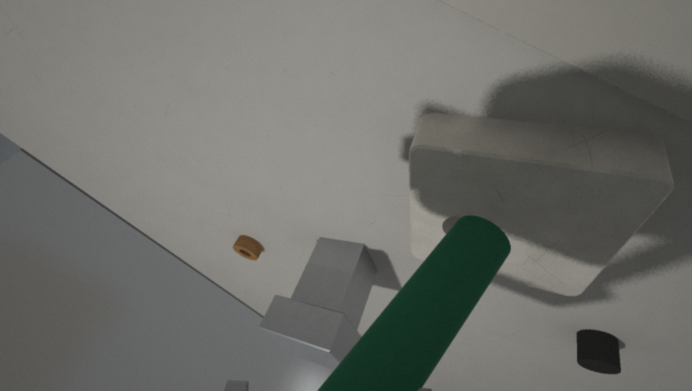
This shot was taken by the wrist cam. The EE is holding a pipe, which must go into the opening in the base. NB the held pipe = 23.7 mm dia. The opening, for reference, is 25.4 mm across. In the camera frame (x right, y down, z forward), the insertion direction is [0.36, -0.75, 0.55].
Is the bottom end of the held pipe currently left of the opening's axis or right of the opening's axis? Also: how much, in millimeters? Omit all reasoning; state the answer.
right, 6.0 mm
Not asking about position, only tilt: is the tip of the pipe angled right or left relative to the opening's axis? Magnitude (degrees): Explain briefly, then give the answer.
Tip at [481, 238]
50 mm back along its center line: [414, 329]
If it were straight, that would be at [462, 361]
The difference has a component of 52.6 px left
At about 3.14 px/mm, that's 52.6 / 3.14 = 16.8 mm
Its back end leans asin(16.8 / 50) = 20° that way, so its tip points right
So: right, 20 degrees
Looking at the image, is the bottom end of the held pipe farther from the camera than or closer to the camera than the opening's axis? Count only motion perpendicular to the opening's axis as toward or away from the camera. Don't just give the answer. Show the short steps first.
Tip at [481, 238], opening at [468, 230]
Gap along the axis ≈ 16.6 mm
Pushed straight in, it lands at [486, 207]
Its miss has a component of 26.5 px closer to the camera
Scale that way ≈ 1.24 px/mm
Offset = 26.5 / 1.24 = 21.4 mm
So: closer
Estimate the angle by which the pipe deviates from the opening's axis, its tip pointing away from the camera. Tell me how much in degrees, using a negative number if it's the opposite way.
8
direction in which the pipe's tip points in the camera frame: [0.67, -0.56, 0.49]
